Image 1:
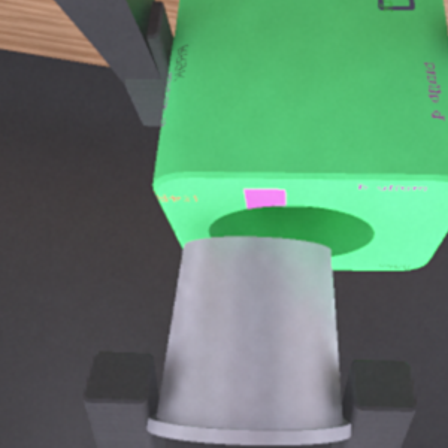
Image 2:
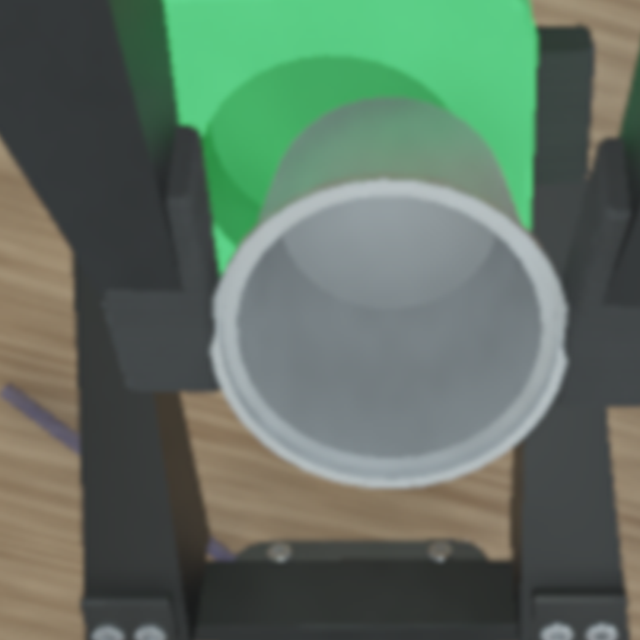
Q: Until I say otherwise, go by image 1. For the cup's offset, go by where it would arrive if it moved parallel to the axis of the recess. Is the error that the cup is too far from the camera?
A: No
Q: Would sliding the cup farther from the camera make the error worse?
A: No
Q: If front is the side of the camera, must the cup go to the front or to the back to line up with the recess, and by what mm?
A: To the back, 2.2 mm.
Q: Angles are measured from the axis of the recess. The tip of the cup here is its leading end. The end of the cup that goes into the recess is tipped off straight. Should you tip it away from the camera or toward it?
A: away
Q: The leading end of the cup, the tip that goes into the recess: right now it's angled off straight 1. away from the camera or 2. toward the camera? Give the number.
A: 2
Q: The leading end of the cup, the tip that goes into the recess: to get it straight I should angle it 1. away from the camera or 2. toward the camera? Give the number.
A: 1
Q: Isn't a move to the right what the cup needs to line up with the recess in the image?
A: Yes
